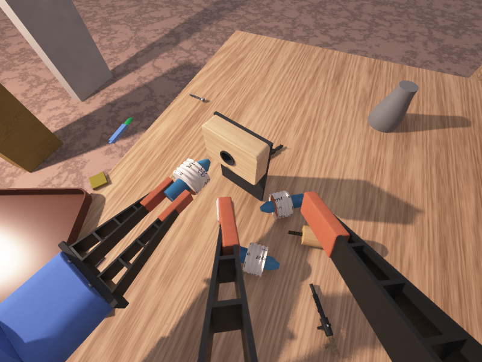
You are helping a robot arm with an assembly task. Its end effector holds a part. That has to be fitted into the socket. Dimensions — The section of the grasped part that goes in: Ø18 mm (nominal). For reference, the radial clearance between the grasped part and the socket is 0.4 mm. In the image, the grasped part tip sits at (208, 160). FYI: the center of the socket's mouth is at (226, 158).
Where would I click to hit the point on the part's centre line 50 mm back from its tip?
(181, 187)
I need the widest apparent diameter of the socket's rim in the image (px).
15 px
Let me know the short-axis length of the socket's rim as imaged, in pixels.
6 px
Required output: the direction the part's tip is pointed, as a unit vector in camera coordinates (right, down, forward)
[0.60, -0.68, 0.42]
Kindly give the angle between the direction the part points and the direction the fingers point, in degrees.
0 deg
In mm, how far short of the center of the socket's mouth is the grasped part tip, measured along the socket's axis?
12.0 mm
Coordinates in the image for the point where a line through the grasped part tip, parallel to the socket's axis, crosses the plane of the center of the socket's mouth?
(214, 155)
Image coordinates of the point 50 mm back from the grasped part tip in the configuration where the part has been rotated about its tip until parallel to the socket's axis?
(180, 186)
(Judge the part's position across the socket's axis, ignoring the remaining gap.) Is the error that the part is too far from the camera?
Yes
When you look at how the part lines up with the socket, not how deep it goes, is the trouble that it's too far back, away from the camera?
Yes
